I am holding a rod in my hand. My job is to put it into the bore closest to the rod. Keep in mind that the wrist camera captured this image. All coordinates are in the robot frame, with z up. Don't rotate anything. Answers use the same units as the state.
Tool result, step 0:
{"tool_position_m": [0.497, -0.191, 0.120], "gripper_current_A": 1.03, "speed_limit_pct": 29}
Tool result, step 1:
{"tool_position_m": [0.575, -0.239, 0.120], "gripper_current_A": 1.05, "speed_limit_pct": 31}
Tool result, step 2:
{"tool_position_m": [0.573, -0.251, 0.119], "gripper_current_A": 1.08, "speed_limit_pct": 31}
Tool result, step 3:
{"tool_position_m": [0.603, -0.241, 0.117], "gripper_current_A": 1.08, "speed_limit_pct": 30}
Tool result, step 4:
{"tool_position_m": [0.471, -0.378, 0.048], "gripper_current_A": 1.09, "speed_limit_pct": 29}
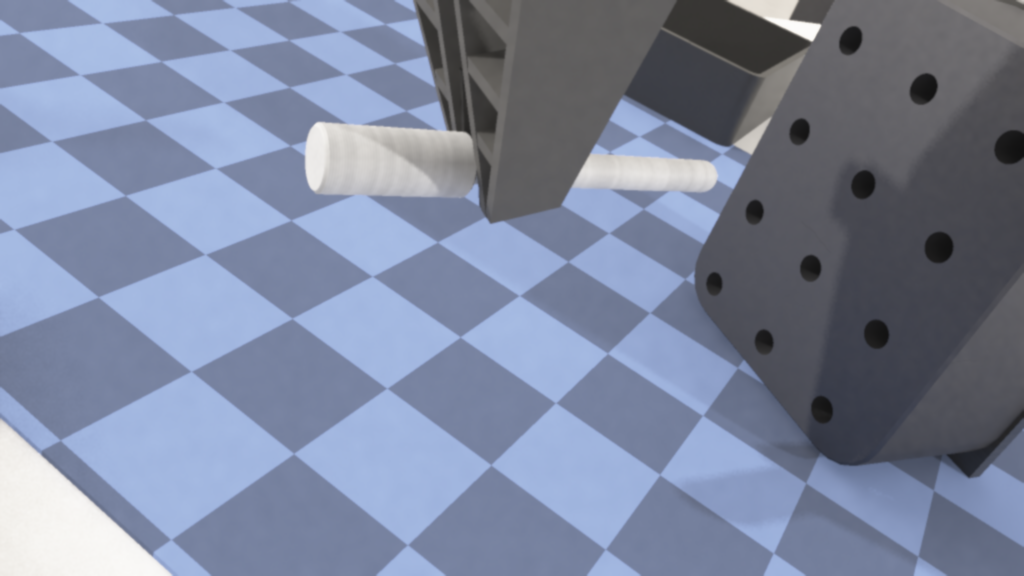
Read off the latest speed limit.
29%
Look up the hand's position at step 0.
[0.497, -0.191, 0.120]
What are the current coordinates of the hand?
[0.471, -0.378, 0.048]
